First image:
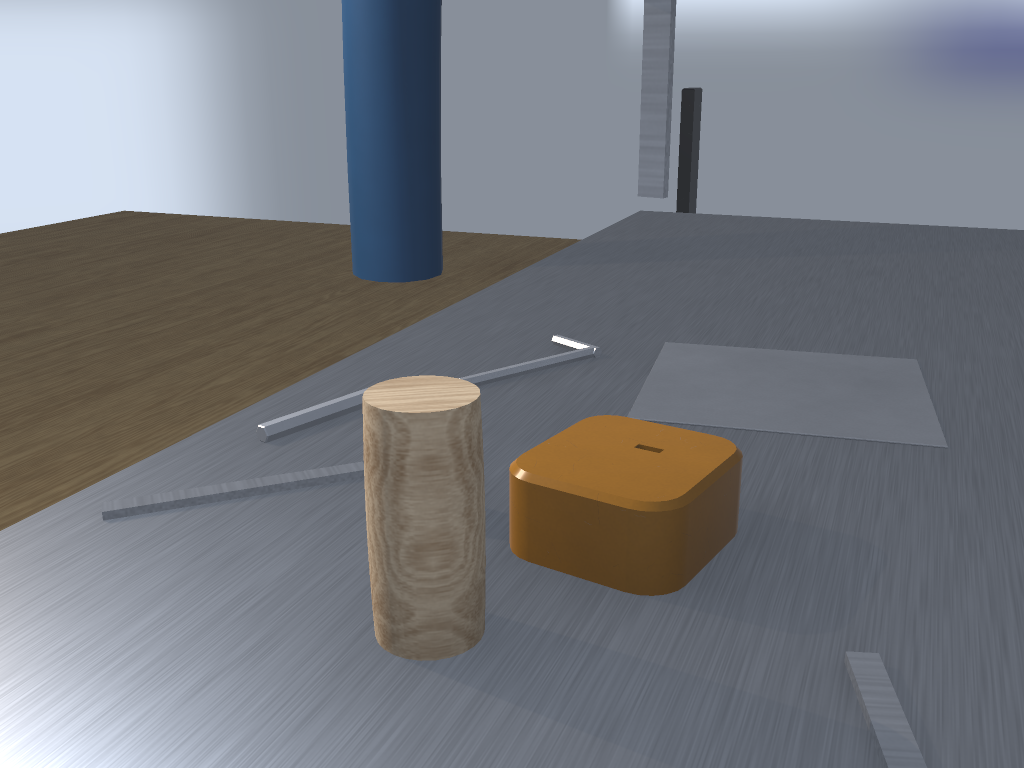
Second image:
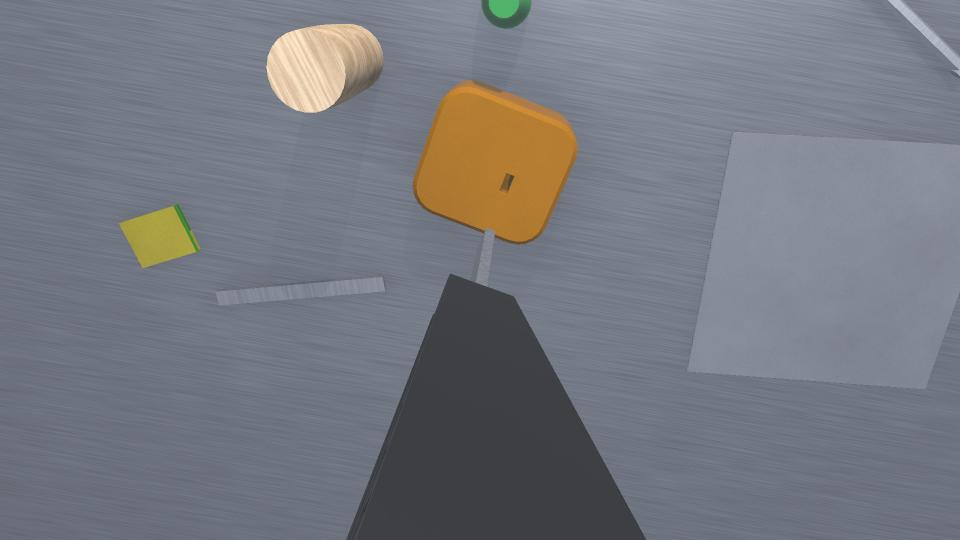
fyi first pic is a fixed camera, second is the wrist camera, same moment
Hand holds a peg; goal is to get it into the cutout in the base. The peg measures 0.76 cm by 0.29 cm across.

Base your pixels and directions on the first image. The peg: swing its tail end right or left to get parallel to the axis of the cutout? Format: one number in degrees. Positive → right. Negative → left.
0
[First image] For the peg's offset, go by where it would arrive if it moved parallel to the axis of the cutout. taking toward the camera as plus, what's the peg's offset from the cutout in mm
+4.0 mm
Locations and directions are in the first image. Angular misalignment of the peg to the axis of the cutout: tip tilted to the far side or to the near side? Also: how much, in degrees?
0°
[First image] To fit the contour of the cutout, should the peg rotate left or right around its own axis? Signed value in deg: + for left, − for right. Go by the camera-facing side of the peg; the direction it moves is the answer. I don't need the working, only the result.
-1
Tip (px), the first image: [652, 196]
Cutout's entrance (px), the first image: [649, 448]
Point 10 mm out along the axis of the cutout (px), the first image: [650, 416]
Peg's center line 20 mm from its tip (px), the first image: [655, 119]
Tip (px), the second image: [485, 240]
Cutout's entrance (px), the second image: [506, 183]
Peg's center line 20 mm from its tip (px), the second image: [481, 264]
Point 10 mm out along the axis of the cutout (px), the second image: [506, 190]
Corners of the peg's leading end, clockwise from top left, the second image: [486, 227], [495, 231], [485, 252], [476, 249]
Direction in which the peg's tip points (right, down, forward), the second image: [0.07, -0.37, 0.92]
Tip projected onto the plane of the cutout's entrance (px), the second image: [496, 180]
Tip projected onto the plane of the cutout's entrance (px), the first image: [643, 453]
